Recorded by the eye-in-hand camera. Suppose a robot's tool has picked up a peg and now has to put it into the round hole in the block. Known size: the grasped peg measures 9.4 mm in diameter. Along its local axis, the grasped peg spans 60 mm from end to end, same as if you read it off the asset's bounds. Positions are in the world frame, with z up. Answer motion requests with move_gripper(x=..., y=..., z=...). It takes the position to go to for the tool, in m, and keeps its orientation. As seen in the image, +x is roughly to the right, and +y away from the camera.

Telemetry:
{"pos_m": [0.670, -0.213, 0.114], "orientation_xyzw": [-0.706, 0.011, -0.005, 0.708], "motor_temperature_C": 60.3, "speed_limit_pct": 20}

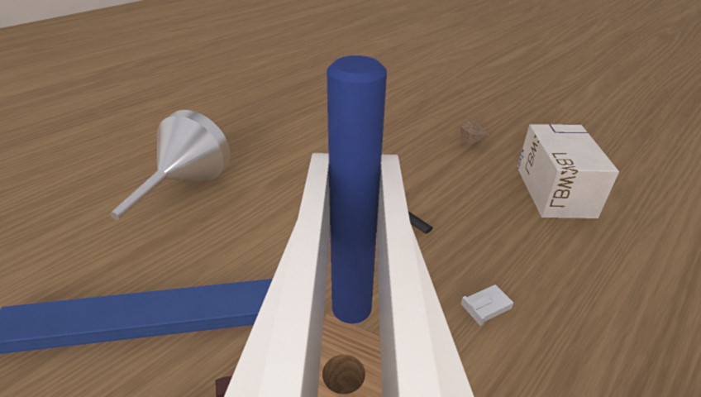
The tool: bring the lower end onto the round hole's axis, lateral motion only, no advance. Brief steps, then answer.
Now at [0.670, -0.213, 0.114]
Move by [-0.002, -0.007, 0.000]
x: 0.670 - 0.002 = 0.668
y: -0.213 - 0.007 = -0.220
z: 0.114 + 0.000 = 0.114
Answer: move_gripper(x=0.668, y=-0.220, z=0.114)
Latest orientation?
[-0.706, 0.011, -0.005, 0.708]
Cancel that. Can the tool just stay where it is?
move_gripper(x=0.670, y=-0.213, z=0.114)
